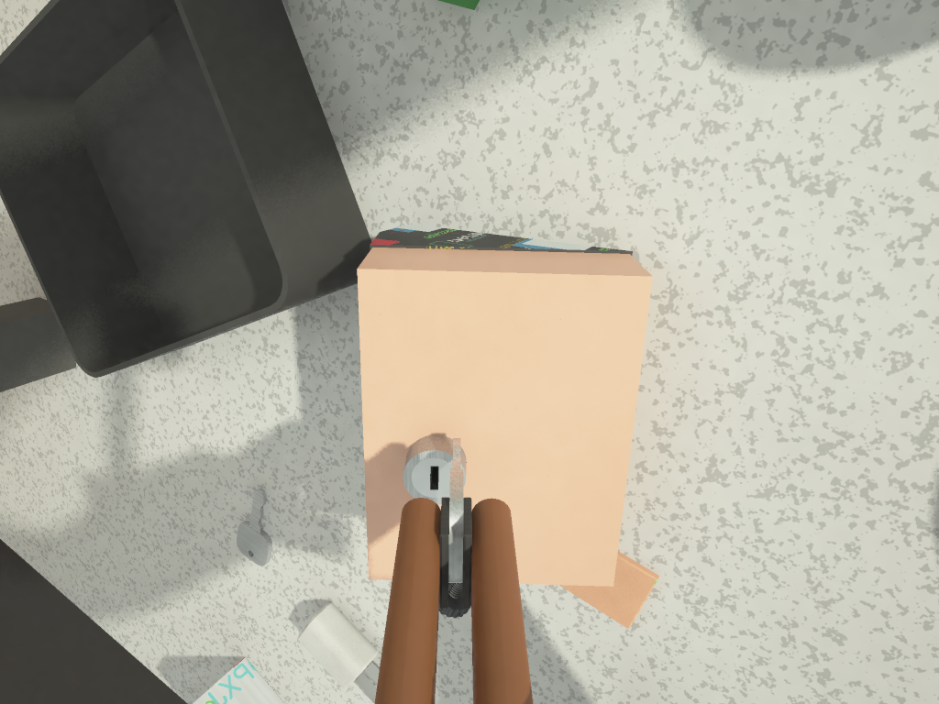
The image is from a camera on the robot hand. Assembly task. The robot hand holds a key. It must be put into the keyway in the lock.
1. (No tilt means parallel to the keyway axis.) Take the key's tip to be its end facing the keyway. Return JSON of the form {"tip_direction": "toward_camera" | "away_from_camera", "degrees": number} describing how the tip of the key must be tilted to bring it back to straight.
{"tip_direction": "away_from_camera", "degrees": 2}

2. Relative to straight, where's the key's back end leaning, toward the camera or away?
It's leaning away from the camera.

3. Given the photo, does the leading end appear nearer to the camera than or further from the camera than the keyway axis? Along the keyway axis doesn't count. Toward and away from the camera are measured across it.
nearer

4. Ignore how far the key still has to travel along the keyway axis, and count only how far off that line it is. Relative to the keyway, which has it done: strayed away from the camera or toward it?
toward

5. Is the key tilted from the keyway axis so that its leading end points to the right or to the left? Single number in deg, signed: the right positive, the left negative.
-2

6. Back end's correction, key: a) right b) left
b

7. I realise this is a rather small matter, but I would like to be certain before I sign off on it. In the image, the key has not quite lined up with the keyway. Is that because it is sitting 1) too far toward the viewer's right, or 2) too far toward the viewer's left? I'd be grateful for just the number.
1

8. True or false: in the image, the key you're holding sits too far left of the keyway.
False
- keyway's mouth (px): x=434, y=478
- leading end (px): x=456, y=441
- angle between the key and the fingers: 1°
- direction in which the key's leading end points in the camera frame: [-0.01, -0.39, 0.92]
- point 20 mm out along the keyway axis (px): x=430, y=515
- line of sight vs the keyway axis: 32°

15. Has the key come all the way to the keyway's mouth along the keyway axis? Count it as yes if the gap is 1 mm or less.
yes
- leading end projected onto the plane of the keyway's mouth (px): x=456, y=441
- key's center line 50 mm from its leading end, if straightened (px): x=450, y=544
